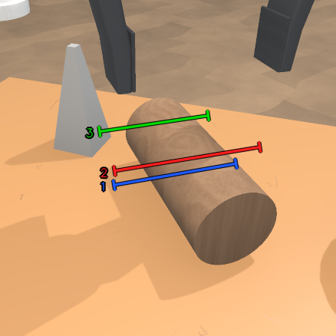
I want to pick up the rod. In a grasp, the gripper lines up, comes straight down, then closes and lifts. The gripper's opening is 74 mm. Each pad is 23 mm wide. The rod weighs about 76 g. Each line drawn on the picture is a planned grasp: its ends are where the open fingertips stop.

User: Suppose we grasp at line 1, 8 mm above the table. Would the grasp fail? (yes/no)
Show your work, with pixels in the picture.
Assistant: Open fingertips: (114, 185) and (235, 163)
Way in: clear.
The fingers overlap it by 33 mm from their tips.
Width at the pads: 41 mm
Once gripped, the pads press on it head-on.
Weight: about 76 g
Center of mass: (190, 170), 15 mm horizontally from the middle of where it's gripped
The pads can hold that.
Answer: no
